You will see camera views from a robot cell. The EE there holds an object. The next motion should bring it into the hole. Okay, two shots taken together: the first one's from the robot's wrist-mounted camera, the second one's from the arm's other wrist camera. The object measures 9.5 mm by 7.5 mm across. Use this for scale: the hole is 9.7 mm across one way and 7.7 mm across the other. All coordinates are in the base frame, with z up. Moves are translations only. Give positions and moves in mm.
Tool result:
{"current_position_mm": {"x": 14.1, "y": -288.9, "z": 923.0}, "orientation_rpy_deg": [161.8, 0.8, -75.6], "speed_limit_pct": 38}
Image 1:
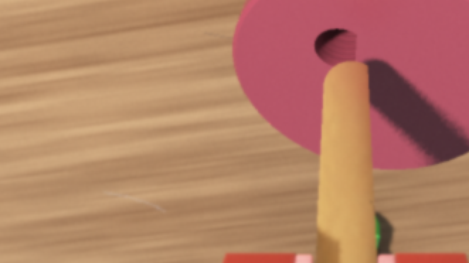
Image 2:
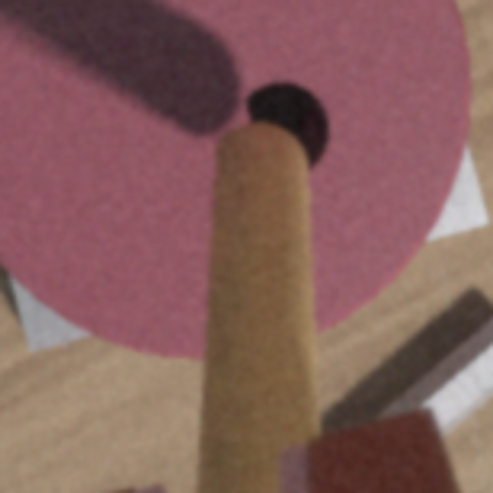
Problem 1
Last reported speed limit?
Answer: 38%
